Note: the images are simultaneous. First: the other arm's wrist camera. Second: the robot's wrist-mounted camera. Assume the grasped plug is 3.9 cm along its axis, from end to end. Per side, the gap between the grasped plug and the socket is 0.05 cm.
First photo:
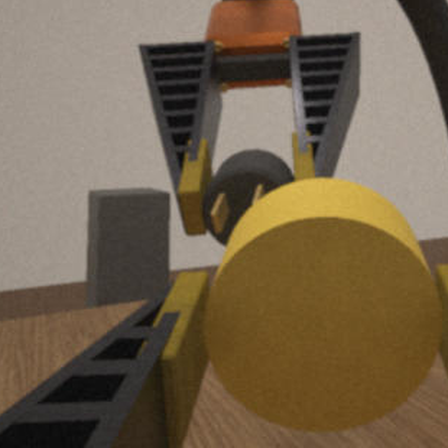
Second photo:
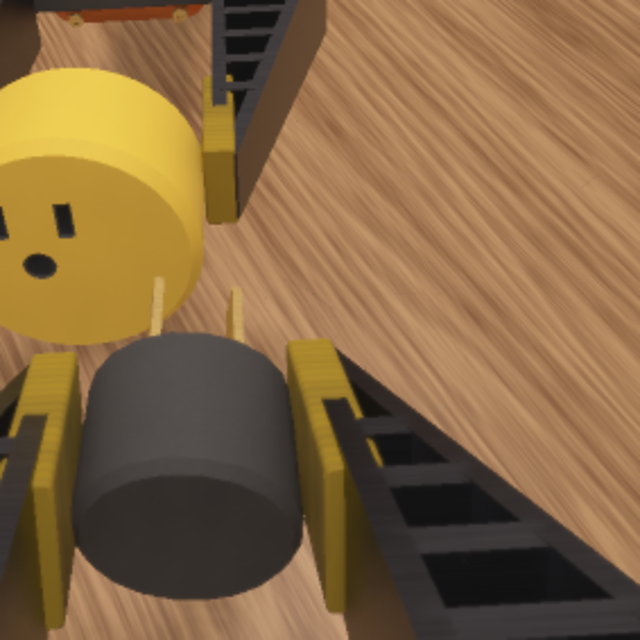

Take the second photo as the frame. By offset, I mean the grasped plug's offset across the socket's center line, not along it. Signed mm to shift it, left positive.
29 mm

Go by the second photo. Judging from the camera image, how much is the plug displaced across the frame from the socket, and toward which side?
29 mm toward the right

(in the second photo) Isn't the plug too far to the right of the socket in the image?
Yes

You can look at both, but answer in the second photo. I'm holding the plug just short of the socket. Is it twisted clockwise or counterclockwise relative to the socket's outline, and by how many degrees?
Clockwise, 12 degrees.

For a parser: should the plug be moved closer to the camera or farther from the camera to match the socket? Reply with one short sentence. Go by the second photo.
It should be moved farther from the camera.

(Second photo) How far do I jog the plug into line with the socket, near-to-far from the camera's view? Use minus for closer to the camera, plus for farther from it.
+5 mm

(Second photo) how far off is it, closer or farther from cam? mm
closer, 5 mm
